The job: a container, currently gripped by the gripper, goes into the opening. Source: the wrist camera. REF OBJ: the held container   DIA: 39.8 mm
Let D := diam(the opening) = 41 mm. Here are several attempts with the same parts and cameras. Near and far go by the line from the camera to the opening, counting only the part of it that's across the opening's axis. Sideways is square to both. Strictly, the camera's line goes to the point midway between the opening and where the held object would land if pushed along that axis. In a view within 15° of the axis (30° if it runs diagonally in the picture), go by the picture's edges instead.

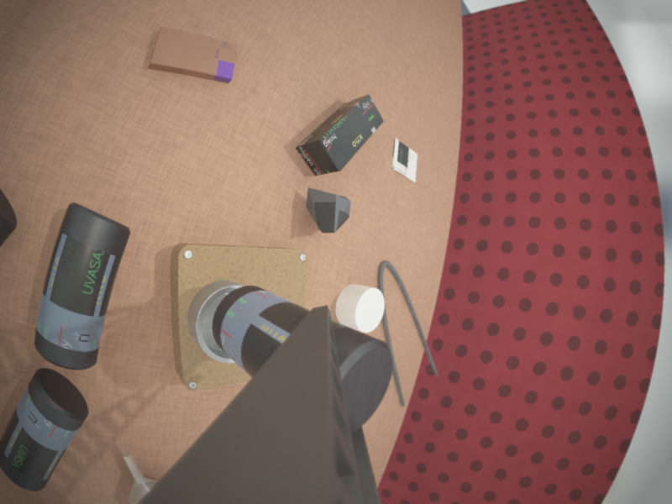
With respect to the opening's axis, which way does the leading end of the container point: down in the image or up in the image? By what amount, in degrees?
up, 2°
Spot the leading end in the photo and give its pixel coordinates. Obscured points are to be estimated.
[244, 320]
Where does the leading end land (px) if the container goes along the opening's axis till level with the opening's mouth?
[234, 314]
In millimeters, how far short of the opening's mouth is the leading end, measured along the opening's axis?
12.5 mm

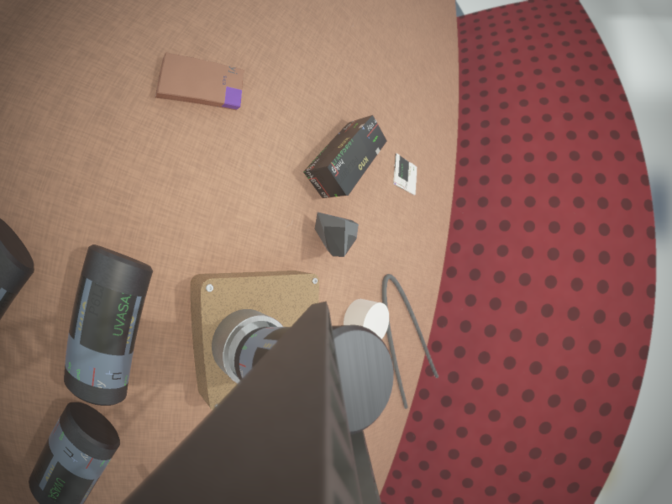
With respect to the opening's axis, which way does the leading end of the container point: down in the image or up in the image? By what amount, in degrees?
down, 7°
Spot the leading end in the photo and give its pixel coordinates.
[266, 361]
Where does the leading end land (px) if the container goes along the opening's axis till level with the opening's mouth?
[254, 352]
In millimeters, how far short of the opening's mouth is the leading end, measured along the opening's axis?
14.1 mm

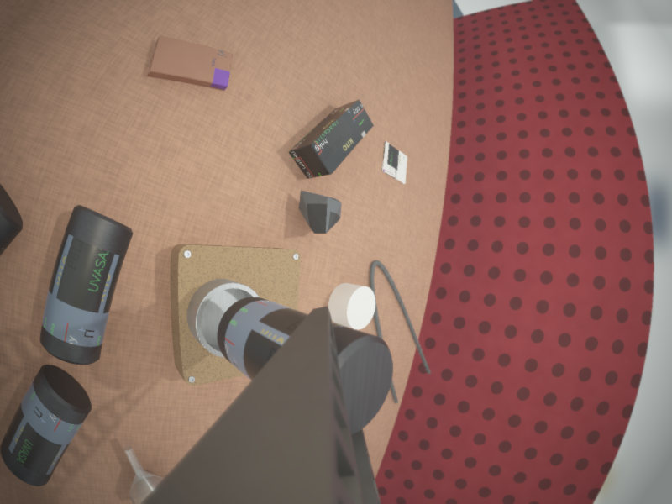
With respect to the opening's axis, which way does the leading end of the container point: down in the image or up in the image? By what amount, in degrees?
0°
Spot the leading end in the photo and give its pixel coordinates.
[249, 331]
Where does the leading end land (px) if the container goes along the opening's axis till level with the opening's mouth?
[232, 321]
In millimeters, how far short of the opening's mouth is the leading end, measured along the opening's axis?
21.7 mm

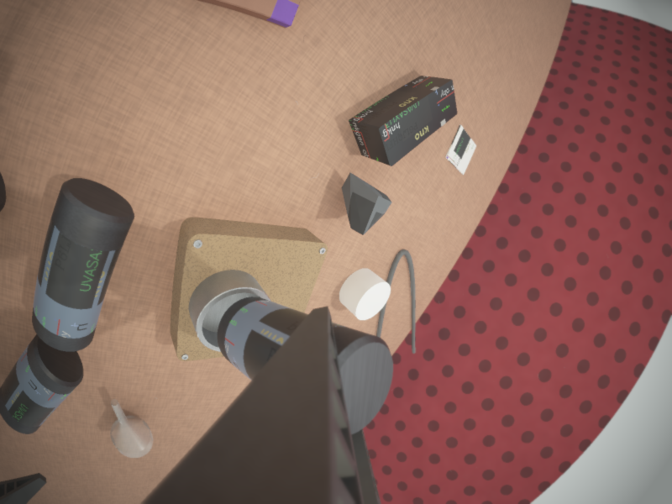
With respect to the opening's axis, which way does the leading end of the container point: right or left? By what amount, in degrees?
left, 15°
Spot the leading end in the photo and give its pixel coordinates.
[249, 331]
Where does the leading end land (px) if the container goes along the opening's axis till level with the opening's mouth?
[242, 320]
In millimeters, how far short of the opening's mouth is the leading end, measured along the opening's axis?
9.9 mm

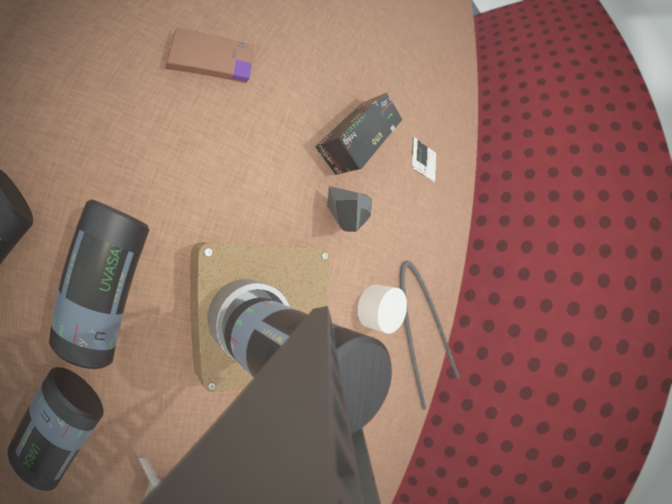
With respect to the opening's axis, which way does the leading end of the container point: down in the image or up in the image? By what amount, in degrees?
0°
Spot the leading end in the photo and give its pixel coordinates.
[256, 331]
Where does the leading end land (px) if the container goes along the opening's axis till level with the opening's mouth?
[255, 330]
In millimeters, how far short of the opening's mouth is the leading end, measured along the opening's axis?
2.0 mm

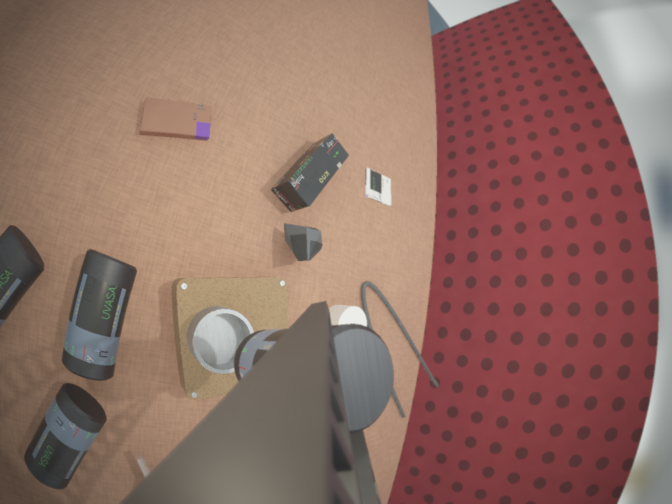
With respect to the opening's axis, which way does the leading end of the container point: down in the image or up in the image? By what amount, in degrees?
down, 6°
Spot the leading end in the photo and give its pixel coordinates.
[266, 364]
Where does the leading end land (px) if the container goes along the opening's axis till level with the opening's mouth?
[234, 346]
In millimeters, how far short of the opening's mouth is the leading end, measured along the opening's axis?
48.3 mm

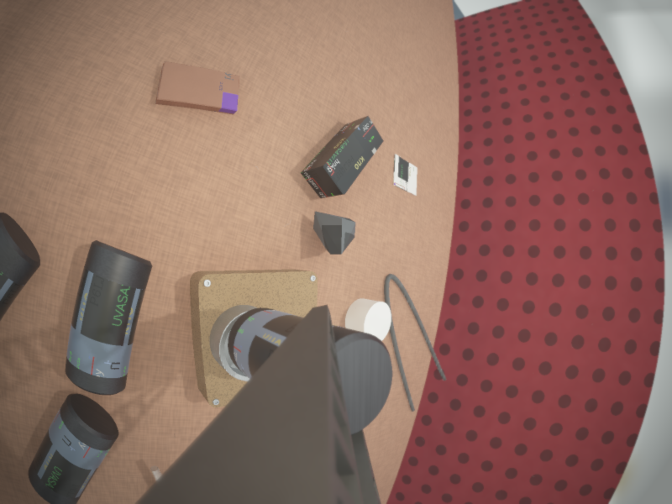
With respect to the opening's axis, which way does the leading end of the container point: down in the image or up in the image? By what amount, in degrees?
down, 1°
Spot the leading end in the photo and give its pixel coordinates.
[260, 341]
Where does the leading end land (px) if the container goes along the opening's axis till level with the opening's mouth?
[247, 334]
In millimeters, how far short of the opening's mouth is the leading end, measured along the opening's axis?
16.1 mm
